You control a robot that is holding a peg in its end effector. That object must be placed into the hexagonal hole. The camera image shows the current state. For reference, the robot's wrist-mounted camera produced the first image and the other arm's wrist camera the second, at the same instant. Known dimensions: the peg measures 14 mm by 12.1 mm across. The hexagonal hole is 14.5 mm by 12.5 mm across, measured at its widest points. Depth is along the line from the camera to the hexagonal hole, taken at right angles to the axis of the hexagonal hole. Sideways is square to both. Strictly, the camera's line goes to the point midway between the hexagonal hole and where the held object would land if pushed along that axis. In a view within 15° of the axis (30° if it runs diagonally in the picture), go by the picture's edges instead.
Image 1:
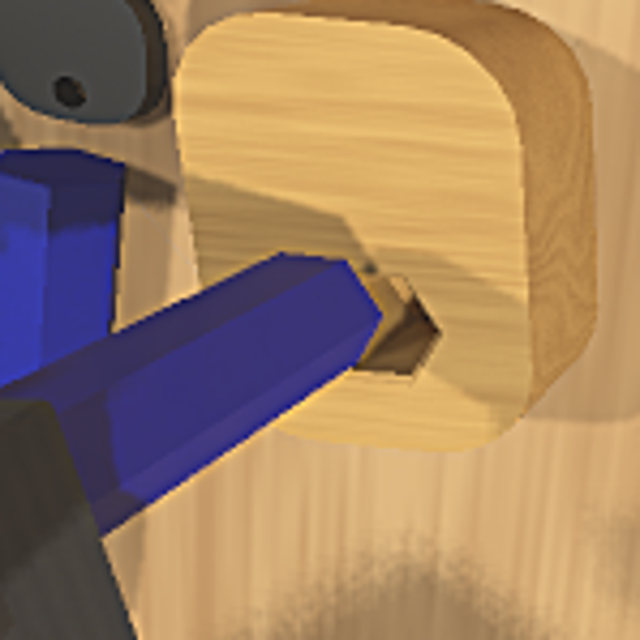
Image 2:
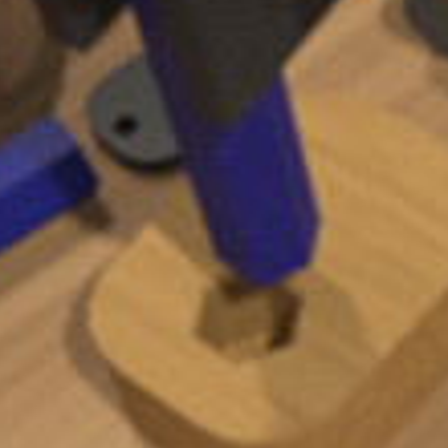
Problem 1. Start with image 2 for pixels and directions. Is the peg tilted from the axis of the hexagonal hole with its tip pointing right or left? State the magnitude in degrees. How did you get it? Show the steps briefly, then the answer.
Tip at (269, 242)
20 mm back along its center line: (240, 145)
If it were straight, that would be at (245, 147)
The difference has a component of 4.0 px left
At about 8.69 px/mm, that's 4.0 / 8.69 = 0.5 mm
Its back end leans asin(0.5 / 20) = 1° that way, so its tip points right
Answer: 1° right
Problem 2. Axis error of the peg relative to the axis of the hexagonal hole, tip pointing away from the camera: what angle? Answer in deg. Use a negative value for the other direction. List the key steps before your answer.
Tip at (269, 242)
20 mm back along its center line: (240, 145)
If it were straight, that would be at (245, 147)
The difference has a component of 3.2 px away from the camera
At about 6.83 px/mm, that's 3.2 / 6.83 = 0.5 mm
Its back end leans asin(0.5 / 20) = 1° that way, so its tip points towards the camera
Answer: -1
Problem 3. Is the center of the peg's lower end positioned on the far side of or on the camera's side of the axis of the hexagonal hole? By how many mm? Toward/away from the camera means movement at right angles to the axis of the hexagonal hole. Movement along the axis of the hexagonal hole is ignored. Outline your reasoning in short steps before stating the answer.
Image 2: tip at (269, 242), hexagonal hole at (246, 312)
Image 1: tip at (320, 307), hexagonal hole at (372, 327)
Let g be the gap along the axis, d the offset away from image 2's camera, and s the offset to the right in image 2
s ≈ 5.0 mm
In image 2 it looks 7.7 mm out along the axis: 0.54 g + 0.84 d - 0.02 s = 7.7
In image 1 it looks -4.7 mm across the axis (down is positive): -0.97 d - 0.26 s = -4.7
Solving: g = 9.0 mm, d = 3.5 mm
Answer: 3.5 mm to the far side
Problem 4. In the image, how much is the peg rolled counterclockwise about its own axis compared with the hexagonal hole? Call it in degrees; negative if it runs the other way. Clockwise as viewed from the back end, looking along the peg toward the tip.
0
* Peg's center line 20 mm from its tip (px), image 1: (179, 389)
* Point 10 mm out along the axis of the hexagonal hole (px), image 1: (320, 363)
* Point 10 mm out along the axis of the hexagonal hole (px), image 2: (234, 270)
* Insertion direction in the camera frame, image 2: [0.03, 0.53, 0.85]
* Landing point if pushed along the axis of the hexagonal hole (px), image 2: (279, 280)
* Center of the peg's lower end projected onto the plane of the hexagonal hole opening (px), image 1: (368, 278)
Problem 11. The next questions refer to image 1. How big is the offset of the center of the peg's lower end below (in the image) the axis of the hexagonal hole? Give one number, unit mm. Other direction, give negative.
-4.8
